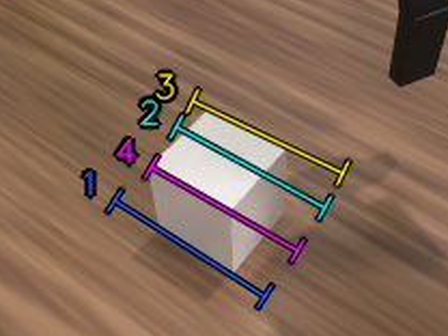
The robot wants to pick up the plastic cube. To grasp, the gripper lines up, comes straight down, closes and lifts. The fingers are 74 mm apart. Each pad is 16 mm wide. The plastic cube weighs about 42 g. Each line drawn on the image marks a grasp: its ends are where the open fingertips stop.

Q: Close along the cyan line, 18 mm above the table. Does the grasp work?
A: Yes.
